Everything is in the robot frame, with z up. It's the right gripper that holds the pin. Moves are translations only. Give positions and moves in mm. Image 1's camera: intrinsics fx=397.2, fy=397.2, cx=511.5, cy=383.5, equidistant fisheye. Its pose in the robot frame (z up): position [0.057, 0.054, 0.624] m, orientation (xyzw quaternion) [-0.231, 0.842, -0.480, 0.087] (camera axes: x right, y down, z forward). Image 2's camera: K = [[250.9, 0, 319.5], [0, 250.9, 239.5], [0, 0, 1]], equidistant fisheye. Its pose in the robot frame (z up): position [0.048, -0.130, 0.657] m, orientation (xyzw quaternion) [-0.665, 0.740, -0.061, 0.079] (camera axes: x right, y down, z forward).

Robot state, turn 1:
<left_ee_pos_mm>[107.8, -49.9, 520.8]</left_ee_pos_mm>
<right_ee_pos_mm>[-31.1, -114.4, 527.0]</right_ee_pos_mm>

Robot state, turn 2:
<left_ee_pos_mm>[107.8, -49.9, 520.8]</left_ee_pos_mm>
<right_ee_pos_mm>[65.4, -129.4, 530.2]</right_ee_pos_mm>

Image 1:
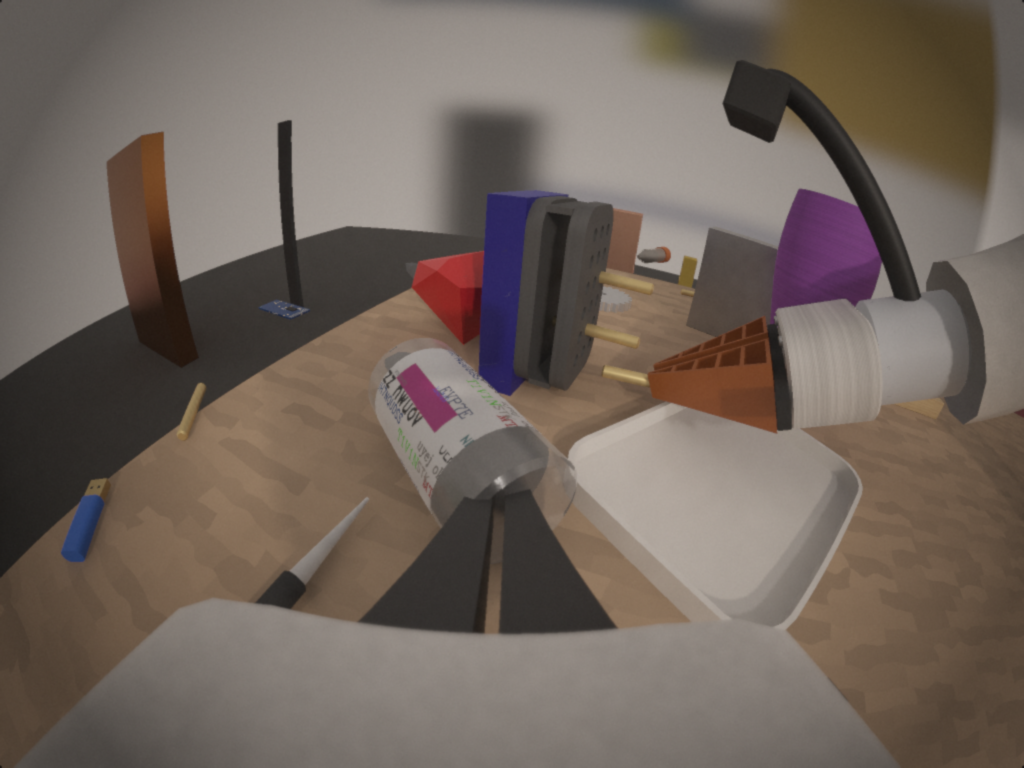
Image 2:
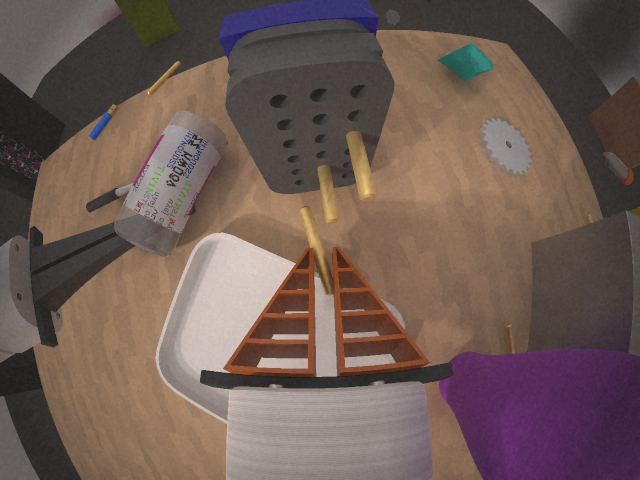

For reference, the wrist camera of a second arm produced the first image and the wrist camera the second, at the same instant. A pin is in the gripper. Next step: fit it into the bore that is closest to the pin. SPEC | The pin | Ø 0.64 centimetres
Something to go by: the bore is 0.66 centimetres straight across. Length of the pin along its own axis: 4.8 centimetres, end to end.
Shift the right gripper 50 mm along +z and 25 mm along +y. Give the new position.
[65.4, -104.4, 580.2]
